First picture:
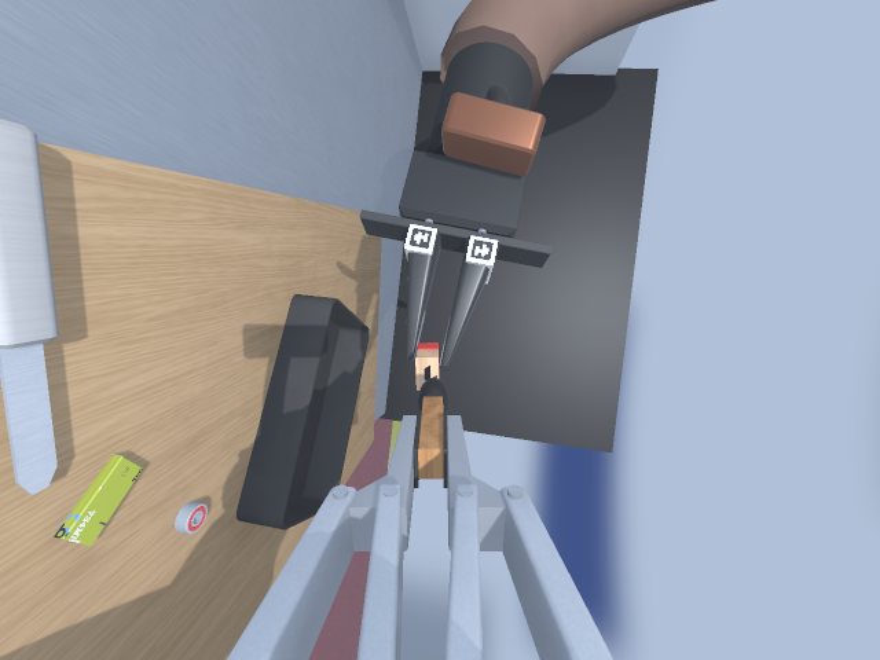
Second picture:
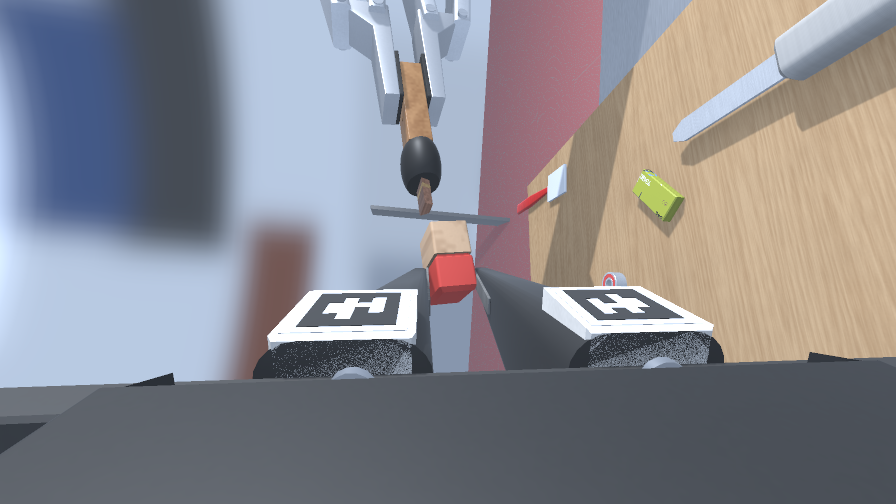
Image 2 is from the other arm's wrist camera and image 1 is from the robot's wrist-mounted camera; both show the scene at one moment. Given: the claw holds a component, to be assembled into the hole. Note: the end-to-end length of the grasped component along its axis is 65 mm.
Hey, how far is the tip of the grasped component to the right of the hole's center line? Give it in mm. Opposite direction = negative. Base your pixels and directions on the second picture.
-4.1
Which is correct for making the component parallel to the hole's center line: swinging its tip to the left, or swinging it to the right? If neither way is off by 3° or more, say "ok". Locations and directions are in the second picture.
ok
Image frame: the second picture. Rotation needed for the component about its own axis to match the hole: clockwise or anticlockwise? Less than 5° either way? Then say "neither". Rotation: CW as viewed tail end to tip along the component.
neither
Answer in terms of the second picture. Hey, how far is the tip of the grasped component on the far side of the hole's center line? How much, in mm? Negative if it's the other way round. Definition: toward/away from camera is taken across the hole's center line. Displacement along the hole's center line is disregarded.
-0.5
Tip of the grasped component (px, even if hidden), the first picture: [434, 383]
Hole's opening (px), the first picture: [427, 374]
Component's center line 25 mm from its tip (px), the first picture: [433, 408]
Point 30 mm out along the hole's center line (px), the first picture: [425, 401]
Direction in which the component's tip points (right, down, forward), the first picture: [0.00, -0.33, 0.94]
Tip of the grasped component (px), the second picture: [426, 209]
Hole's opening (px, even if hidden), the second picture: [441, 233]
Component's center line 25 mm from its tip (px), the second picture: [418, 152]
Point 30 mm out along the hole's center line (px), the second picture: [430, 163]
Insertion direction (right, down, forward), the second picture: [0.15, 0.93, -0.35]
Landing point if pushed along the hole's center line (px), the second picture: [430, 234]
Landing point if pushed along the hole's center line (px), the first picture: [434, 375]
